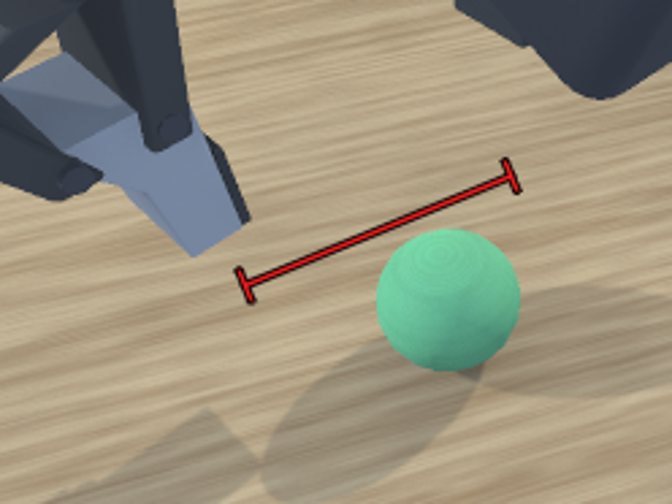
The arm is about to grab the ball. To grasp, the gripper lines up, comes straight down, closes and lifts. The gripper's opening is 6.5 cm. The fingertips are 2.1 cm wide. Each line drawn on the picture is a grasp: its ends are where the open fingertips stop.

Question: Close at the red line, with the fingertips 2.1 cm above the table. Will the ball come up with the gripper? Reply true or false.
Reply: false
